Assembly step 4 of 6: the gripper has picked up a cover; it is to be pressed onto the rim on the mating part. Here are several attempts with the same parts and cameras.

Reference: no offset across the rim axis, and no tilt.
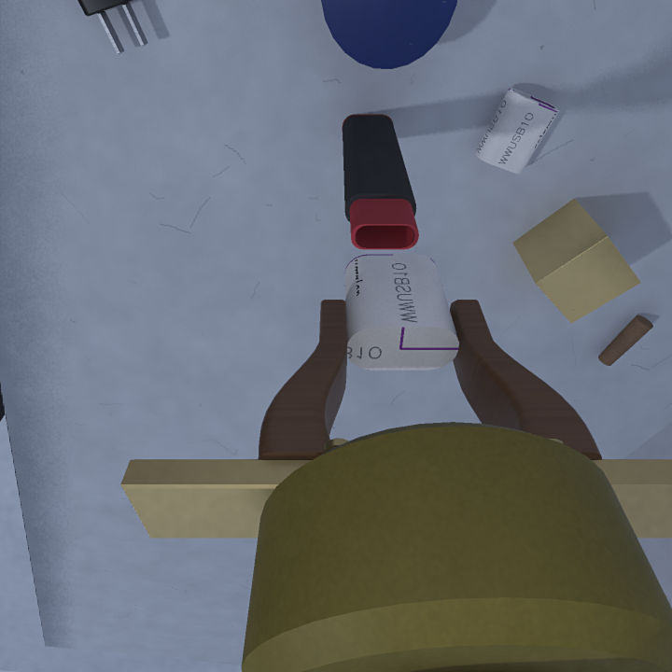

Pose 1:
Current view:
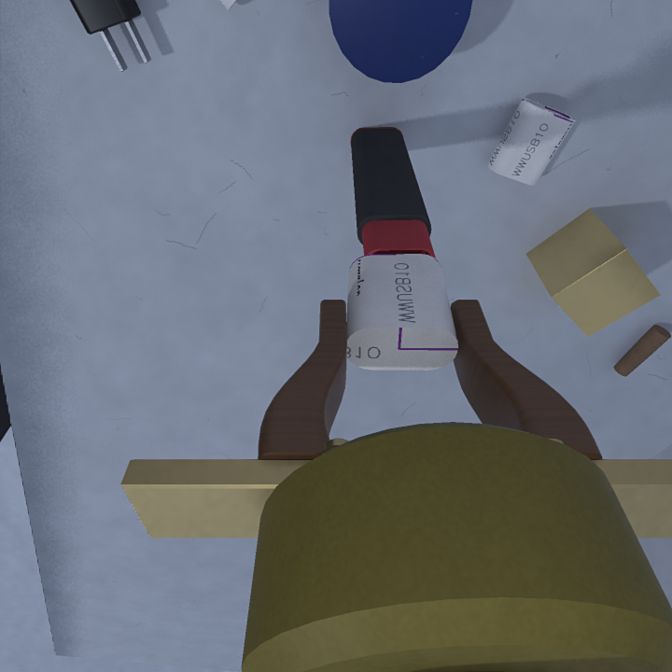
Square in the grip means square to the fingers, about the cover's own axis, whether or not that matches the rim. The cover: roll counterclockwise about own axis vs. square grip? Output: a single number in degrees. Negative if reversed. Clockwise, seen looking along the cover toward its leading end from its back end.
2
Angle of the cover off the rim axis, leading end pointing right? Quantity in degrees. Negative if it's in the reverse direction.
3
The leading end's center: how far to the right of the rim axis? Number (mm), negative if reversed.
-2.3
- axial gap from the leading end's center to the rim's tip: 12.7 mm

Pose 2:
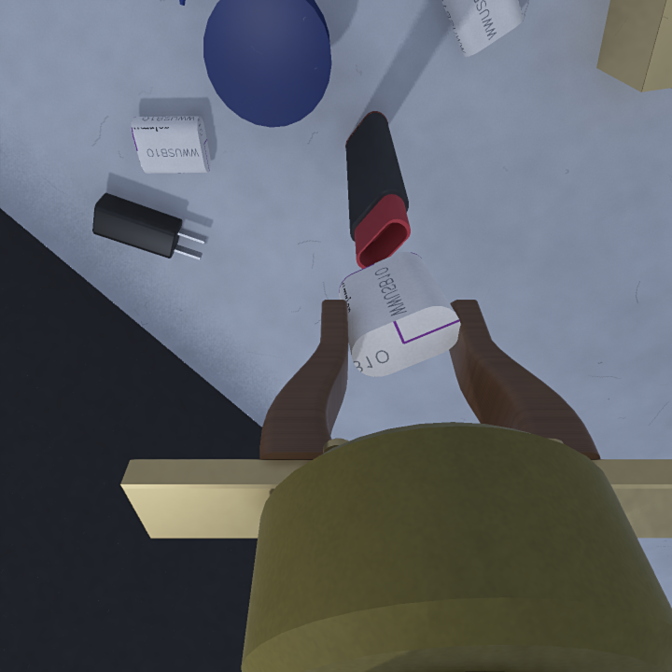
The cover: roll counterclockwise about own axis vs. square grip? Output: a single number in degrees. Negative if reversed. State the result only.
24
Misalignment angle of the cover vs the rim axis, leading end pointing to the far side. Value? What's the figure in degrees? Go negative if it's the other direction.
7
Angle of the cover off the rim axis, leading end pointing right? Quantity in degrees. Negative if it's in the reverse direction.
-7
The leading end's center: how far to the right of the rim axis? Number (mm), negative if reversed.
-1.9
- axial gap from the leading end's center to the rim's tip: 25.4 mm

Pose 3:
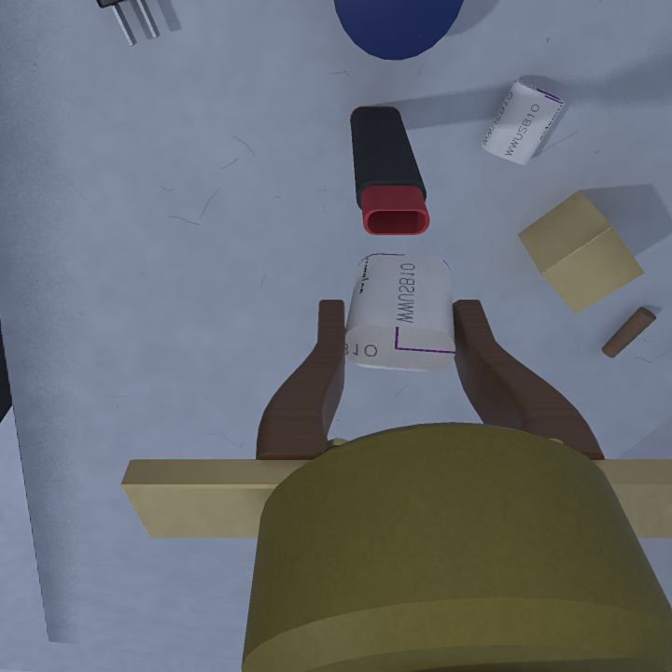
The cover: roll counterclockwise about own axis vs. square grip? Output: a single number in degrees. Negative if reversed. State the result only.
2
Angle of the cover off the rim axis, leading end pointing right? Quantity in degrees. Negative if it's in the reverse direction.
8
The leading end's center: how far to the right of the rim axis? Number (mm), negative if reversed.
-1.2
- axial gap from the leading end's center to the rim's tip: 30.8 mm

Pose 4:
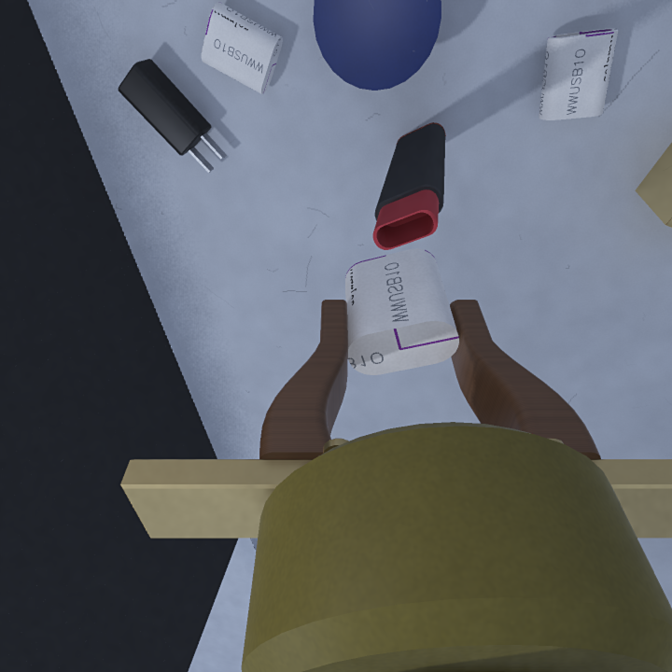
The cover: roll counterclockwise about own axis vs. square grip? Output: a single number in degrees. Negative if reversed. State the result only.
16
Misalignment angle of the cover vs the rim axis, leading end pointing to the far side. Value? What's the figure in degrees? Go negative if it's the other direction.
-3
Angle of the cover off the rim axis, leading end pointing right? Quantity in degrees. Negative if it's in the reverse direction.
-11
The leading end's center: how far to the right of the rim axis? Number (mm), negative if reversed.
-1.8
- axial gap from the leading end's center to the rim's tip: 28.9 mm

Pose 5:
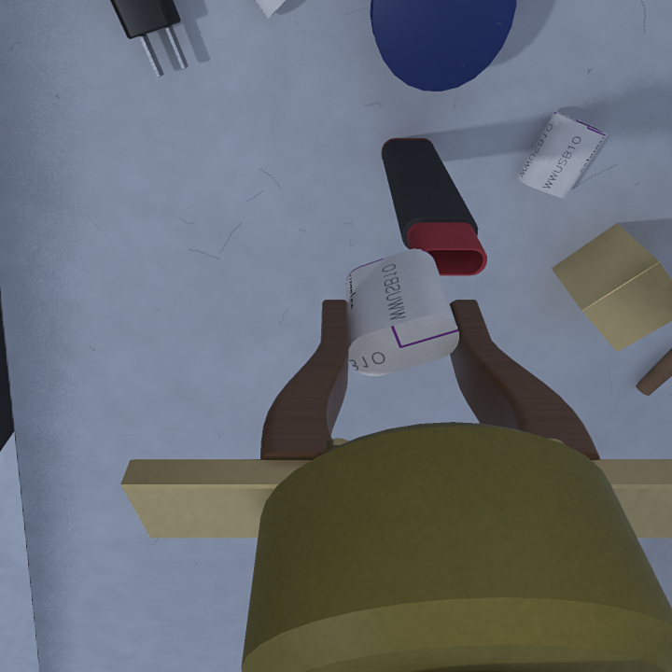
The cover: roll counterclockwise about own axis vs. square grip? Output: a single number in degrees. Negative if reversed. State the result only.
22
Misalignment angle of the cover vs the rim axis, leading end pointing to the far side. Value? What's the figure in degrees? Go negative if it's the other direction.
0
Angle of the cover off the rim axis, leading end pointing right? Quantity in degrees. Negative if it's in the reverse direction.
0
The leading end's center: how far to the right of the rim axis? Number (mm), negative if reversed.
-19.9
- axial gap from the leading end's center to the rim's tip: 9.1 mm
